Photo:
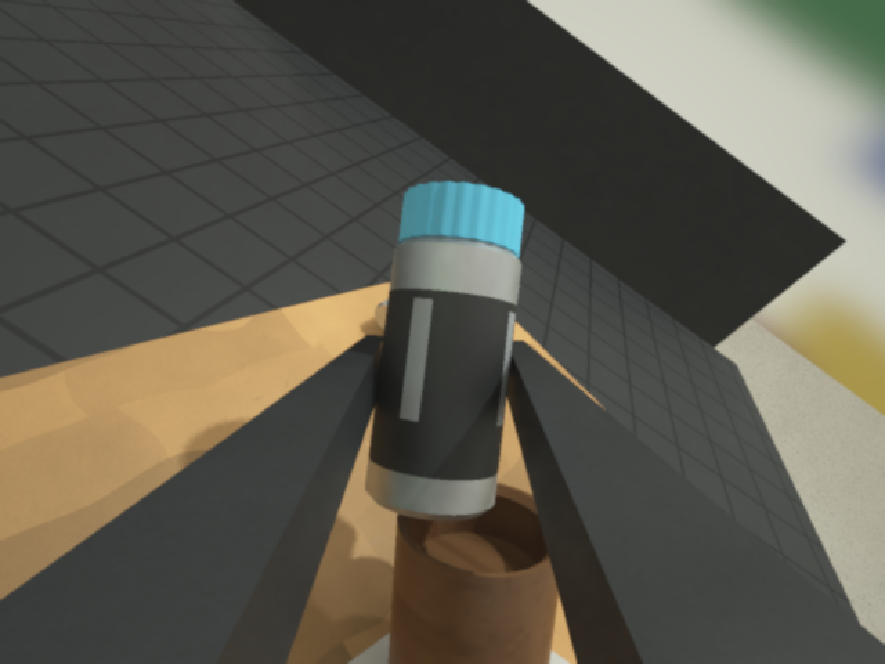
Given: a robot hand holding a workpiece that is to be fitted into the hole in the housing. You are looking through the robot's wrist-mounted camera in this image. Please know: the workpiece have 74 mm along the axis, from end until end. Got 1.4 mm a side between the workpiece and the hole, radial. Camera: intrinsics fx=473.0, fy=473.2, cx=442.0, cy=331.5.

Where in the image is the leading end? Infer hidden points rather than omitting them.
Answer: [428, 499]

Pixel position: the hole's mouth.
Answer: [480, 519]

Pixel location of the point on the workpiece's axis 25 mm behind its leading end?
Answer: [441, 397]

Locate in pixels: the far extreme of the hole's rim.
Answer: [480, 485]

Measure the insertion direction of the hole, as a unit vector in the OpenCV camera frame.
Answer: [-0.07, 0.98, 0.18]

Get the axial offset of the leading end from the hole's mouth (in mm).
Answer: 4.7

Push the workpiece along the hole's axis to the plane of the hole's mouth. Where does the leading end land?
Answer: [427, 517]

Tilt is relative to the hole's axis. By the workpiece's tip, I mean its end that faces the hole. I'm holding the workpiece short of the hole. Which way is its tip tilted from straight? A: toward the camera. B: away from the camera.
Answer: A

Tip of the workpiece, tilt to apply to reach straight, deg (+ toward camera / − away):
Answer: -13°

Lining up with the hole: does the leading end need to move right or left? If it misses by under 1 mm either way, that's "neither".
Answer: Right

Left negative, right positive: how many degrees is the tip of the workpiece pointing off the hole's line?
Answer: -2°
